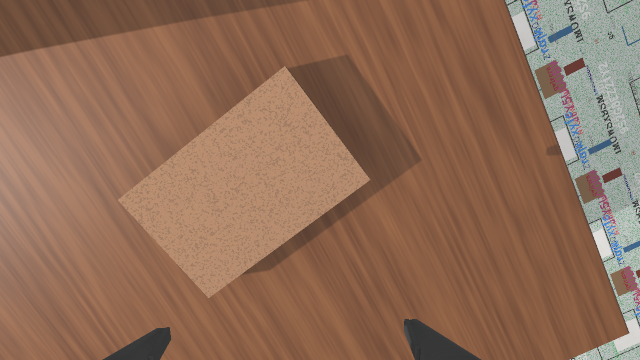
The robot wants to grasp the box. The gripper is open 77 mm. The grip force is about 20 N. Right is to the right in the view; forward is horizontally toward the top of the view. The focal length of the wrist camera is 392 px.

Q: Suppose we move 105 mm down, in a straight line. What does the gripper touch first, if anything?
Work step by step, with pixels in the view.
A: Path of the gripper's tip: (287, 328) to (298, 222)
Height above the table: 139 mm to 34 mm
Nothing is in the way.
Answer: Nothing

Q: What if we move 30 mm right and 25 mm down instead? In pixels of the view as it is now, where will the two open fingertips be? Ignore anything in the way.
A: (270, 292) and (464, 286)

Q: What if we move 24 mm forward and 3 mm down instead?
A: (167, 259) and (405, 252)

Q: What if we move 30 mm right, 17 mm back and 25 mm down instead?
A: (270, 331) and (460, 324)

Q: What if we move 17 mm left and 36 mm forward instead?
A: (106, 231) and (356, 223)
